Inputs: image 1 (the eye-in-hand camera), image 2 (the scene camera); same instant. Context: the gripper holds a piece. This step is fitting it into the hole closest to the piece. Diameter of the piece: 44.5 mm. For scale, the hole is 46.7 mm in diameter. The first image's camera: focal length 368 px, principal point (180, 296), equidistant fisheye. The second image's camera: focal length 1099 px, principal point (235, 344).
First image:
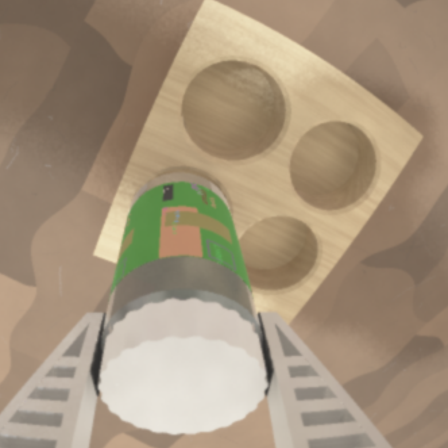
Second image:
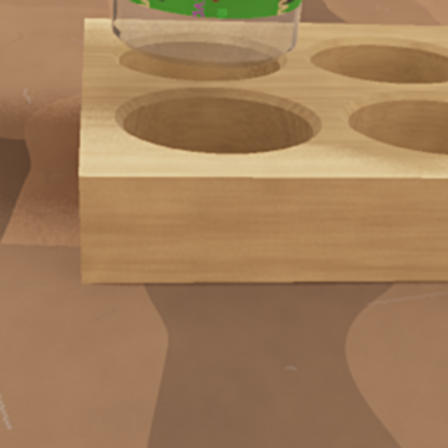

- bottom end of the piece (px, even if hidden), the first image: (179, 218)
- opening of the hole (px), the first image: (181, 215)
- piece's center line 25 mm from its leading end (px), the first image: (180, 249)
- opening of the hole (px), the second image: (218, 118)
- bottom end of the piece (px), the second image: (204, 41)
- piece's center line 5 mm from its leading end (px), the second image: (205, 20)
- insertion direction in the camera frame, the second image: [-0.05, 0.87, 0.50]
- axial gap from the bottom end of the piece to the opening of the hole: 17.2 mm
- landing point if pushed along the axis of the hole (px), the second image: (201, 110)
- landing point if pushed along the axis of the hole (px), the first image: (179, 203)

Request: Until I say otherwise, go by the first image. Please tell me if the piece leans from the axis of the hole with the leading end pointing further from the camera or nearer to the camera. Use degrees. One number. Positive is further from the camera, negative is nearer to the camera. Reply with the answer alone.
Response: -3

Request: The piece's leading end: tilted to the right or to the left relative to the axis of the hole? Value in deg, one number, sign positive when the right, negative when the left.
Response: -1

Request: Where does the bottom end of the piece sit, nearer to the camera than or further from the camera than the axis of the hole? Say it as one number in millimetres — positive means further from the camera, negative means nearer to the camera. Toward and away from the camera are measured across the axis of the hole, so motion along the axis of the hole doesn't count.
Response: -6.7

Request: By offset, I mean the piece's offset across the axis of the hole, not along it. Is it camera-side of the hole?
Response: Yes.
